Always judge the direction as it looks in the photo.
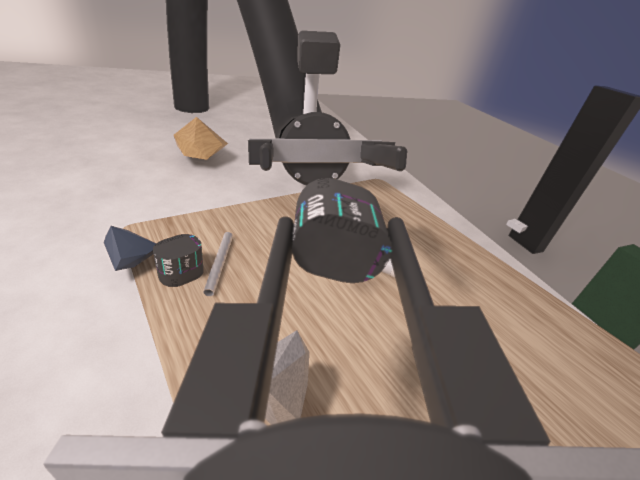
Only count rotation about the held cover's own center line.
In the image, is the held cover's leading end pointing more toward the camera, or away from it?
Away

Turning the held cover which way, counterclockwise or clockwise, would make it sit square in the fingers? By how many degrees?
19° counterclockwise
